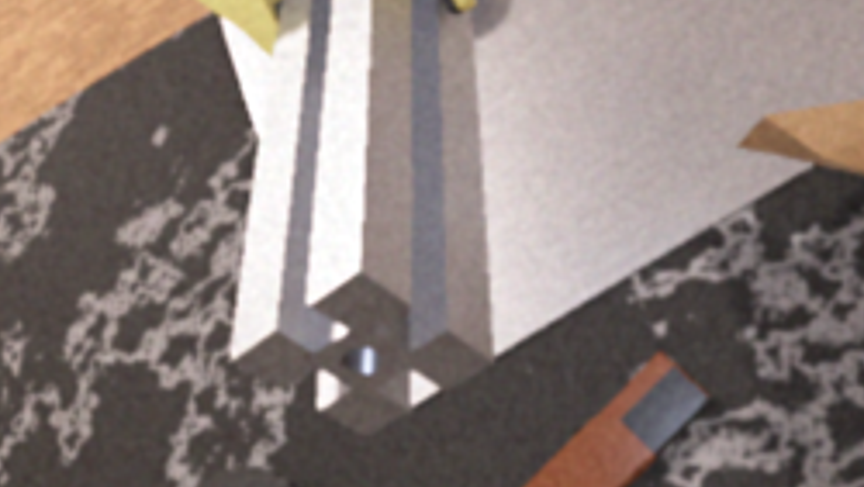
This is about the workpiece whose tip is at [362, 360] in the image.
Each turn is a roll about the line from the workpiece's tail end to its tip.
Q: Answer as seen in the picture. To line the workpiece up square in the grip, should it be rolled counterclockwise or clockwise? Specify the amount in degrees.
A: clockwise, 14 degrees
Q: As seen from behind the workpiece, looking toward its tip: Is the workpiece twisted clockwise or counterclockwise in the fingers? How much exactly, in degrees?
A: clockwise, 14 degrees
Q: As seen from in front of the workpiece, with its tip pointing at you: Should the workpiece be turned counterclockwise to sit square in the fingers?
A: no
